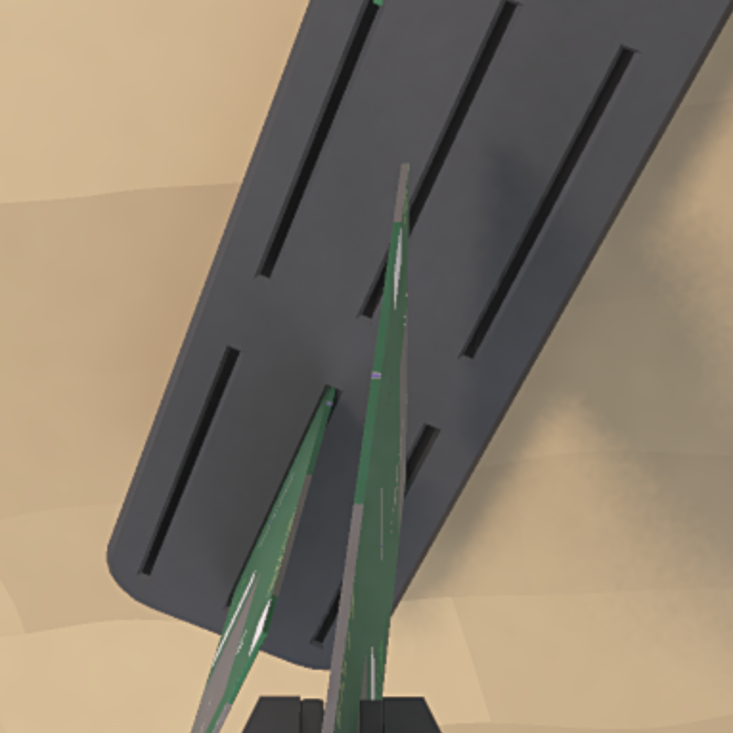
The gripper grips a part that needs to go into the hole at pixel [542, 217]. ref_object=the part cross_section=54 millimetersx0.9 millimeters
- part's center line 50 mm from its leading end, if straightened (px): [341, 610]
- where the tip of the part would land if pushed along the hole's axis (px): [425, 237]
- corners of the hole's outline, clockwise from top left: [621, 54], [632, 59], [474, 358], [464, 354]

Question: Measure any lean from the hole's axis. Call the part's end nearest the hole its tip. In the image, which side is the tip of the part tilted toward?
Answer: Left

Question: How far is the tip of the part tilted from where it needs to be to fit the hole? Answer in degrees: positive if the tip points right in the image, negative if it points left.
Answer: -3°
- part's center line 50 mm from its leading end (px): [366, 648]
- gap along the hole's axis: 25 mm
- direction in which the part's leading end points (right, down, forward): [0.14, -0.63, 0.77]
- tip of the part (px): [403, 333]

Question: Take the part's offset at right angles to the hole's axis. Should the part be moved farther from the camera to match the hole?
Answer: No

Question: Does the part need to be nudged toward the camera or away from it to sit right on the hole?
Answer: Toward it

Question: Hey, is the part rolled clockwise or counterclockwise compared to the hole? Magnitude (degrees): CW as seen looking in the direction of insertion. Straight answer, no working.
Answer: counterclockwise, 20 degrees

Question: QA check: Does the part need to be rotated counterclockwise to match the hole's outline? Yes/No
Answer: No

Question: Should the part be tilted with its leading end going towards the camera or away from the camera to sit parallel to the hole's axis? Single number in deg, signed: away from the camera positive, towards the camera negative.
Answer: 6

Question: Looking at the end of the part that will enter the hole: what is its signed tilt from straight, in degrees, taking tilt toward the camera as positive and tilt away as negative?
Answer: 6°
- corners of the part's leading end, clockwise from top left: [401, 171], [409, 172], [405, 470], [399, 470]

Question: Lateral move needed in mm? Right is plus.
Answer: 16 mm

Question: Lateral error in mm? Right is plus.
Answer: -16 mm
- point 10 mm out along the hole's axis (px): [538, 254]
